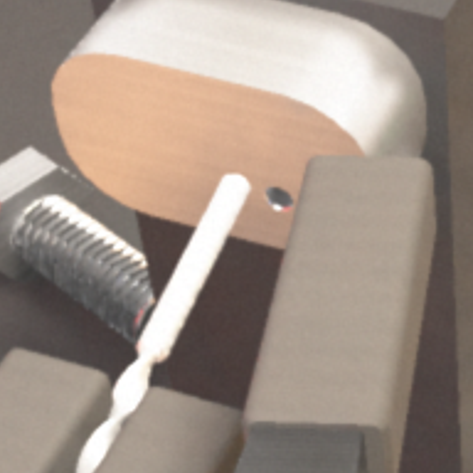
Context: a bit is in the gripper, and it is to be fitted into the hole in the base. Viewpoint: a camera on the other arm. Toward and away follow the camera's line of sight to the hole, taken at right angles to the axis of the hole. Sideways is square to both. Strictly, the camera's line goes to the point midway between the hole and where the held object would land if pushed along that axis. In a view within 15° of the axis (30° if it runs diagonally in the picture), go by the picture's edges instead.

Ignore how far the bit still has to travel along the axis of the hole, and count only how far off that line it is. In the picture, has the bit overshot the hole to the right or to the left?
It has overshot to the left.

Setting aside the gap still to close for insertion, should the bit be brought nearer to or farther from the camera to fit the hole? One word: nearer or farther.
farther

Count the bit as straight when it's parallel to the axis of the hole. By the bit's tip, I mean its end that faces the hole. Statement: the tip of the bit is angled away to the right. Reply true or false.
false

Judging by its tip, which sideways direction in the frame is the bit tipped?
Left
